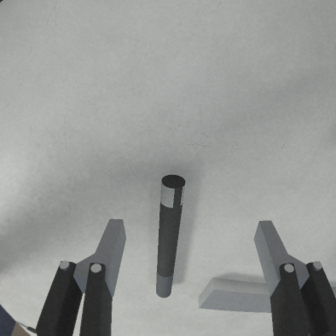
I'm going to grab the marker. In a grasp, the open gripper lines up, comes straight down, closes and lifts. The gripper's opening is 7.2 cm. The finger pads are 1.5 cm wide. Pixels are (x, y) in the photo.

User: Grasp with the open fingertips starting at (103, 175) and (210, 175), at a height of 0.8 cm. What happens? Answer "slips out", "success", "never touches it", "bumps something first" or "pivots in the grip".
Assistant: success
